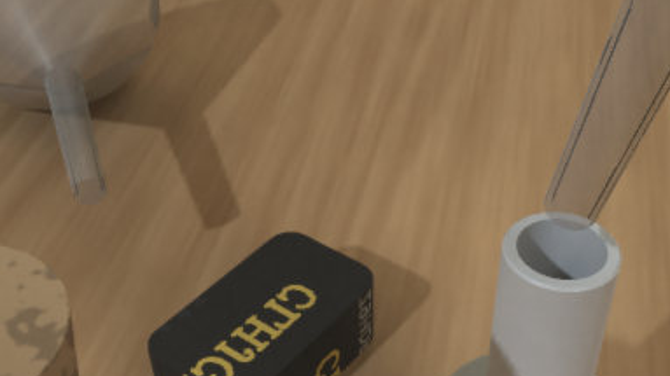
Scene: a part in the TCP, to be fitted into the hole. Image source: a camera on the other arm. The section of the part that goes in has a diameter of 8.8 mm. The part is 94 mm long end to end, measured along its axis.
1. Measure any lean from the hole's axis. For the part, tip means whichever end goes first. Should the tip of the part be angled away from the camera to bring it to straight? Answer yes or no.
no
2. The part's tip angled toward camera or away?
away
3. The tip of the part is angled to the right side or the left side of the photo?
It is angled to the left side.
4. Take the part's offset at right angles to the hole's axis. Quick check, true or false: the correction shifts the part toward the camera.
False
